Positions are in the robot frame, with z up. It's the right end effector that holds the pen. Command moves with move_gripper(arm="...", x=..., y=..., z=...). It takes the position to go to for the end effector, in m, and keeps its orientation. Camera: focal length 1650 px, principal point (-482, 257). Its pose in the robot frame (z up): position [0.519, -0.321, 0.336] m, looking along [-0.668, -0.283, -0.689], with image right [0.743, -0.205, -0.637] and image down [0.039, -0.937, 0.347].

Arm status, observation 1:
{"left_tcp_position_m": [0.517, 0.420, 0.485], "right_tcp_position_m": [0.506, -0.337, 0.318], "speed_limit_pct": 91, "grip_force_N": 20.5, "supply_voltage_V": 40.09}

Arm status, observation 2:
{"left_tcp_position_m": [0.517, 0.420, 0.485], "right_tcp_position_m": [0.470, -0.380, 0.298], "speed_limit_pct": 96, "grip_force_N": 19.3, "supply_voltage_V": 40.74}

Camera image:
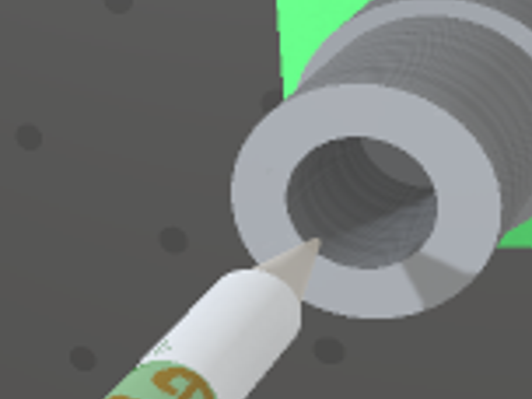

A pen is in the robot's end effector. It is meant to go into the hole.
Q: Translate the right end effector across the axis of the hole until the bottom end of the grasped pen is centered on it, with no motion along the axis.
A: move_gripper(arm="right", x=0.471, y=-0.380, z=0.298)
